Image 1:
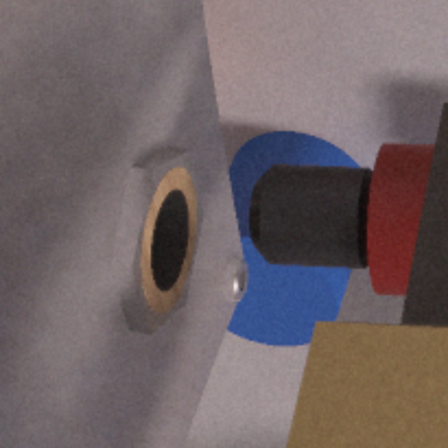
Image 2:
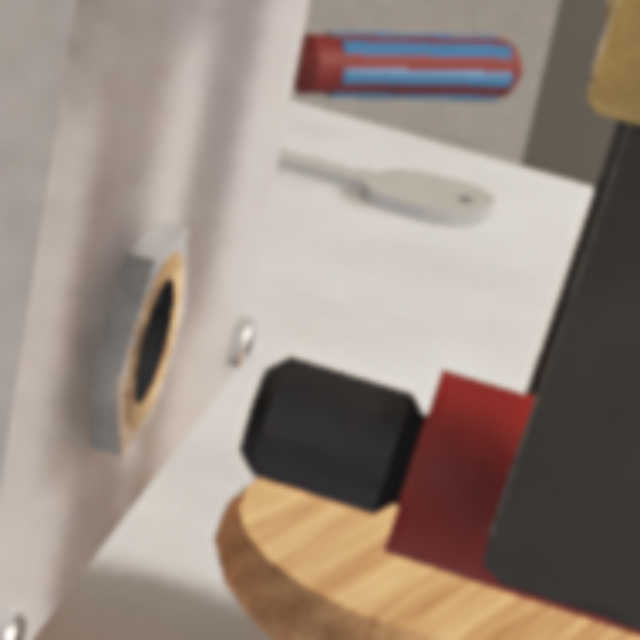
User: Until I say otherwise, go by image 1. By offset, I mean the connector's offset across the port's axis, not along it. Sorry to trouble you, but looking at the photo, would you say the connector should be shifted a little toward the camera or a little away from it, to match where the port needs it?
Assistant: toward
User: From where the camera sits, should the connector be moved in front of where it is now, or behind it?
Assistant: in front
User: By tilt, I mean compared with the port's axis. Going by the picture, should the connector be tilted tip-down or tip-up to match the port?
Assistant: tip-up
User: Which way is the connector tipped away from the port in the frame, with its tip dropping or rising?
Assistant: dropping
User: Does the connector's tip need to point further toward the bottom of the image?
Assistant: No
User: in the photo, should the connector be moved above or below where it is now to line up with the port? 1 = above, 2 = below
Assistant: 2
